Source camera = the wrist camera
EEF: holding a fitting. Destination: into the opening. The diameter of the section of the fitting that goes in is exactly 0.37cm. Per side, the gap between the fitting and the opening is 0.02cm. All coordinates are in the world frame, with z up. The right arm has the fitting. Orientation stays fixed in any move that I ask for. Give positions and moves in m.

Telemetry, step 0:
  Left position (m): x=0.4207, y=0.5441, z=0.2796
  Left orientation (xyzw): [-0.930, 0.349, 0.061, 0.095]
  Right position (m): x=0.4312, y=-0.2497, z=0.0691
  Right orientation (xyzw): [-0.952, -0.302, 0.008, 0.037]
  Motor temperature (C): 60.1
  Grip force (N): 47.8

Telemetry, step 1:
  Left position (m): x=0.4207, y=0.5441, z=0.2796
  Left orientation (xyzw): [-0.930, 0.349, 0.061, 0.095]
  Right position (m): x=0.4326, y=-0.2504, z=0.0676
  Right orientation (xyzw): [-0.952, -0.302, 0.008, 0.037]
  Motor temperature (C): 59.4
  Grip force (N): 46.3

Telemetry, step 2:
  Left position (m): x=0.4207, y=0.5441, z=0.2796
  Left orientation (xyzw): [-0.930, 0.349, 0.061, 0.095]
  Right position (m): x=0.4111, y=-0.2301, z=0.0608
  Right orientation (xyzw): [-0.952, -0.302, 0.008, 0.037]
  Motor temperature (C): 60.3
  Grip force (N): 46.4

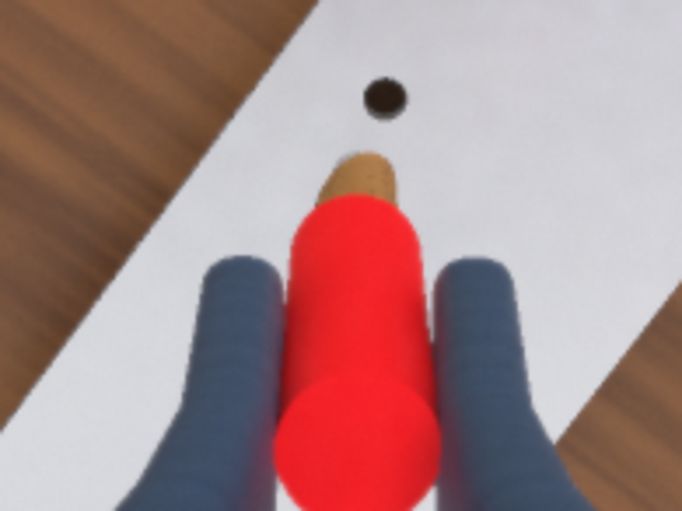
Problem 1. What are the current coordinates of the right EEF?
x=0.4111, y=-0.2301, z=0.0608
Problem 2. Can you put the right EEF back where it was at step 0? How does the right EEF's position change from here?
x=0.0201, y=-0.0196, z=0.0083
